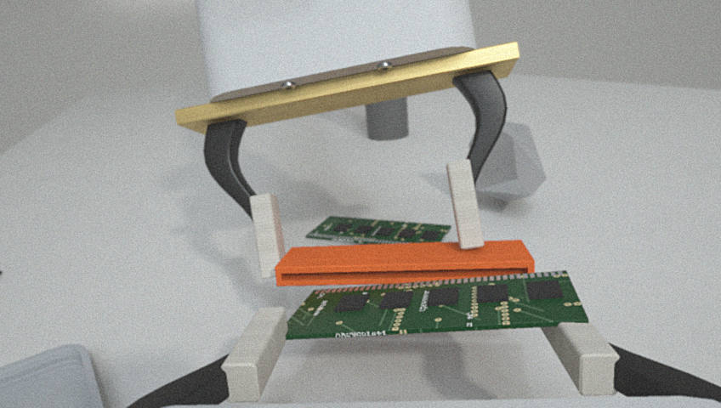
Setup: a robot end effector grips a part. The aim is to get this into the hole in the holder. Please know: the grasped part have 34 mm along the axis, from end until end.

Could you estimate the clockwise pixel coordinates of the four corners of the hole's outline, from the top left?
x=283, y=273, x=525, y=267, x=525, y=275, x=284, y=280
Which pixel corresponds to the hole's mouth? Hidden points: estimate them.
x=400, y=274
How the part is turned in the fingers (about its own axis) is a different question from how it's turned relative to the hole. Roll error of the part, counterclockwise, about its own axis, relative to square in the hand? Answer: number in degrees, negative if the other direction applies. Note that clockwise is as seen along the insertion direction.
+5.9
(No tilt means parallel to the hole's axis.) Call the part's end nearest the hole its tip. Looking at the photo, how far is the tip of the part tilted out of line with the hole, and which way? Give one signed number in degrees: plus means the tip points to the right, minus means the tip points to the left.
6.3°
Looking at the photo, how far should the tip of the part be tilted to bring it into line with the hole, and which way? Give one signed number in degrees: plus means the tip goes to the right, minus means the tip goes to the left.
-6.3°
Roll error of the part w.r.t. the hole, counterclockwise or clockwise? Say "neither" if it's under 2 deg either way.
counterclockwise
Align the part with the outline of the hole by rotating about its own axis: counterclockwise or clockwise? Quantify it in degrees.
5.9 deg clockwise
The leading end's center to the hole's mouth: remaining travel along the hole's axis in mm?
5.1 mm
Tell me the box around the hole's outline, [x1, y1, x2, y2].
[283, 267, 525, 280]
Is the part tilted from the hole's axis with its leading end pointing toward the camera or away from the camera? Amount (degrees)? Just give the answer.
0.4 deg toward
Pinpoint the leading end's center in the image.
x=431, y=282
